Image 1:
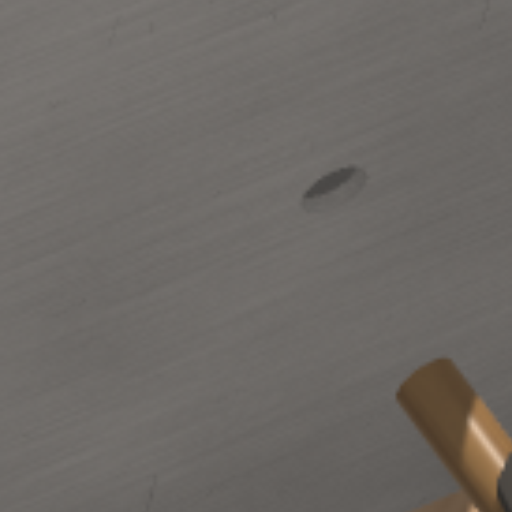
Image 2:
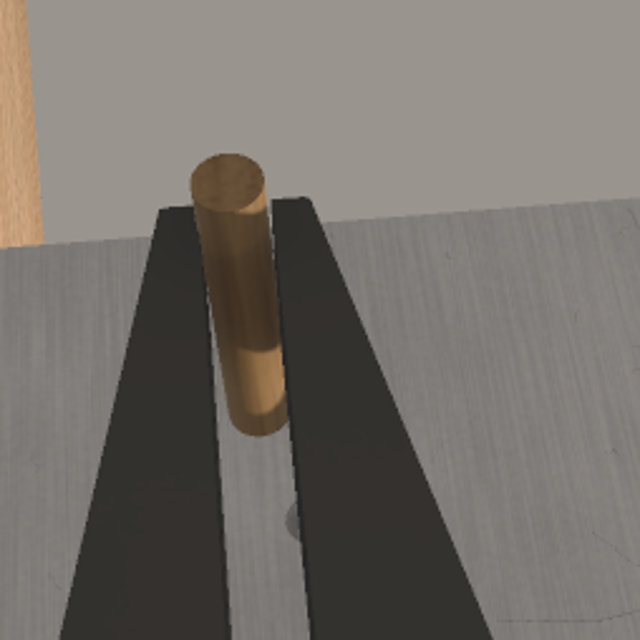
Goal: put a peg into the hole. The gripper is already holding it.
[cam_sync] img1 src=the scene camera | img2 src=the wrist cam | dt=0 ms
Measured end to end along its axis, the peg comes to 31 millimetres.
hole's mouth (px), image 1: (334, 190)
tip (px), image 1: (424, 380)
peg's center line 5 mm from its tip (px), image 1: (459, 428)
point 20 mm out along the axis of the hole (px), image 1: (445, 389)
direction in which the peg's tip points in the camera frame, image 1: [-0.56, -0.74, 0.37]
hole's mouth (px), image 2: (316, 520)
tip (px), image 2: (259, 409)
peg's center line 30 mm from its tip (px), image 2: (228, 192)
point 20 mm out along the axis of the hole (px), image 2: (310, 378)
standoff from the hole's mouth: 16 mm
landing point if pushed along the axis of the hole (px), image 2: (268, 523)
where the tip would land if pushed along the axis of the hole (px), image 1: (334, 219)
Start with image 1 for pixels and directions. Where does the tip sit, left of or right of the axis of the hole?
left
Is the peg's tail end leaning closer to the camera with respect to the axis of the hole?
no
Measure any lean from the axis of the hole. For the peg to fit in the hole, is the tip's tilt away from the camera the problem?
No
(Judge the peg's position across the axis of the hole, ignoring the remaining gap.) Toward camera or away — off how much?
4 mm away from the camera.
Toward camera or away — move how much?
4 mm toward the camera.
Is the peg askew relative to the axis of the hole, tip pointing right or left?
left
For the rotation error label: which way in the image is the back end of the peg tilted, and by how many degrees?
Right, 7°
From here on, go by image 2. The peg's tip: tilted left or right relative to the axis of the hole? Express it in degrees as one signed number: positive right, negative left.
2
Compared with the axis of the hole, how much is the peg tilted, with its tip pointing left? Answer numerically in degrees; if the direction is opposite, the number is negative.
-2
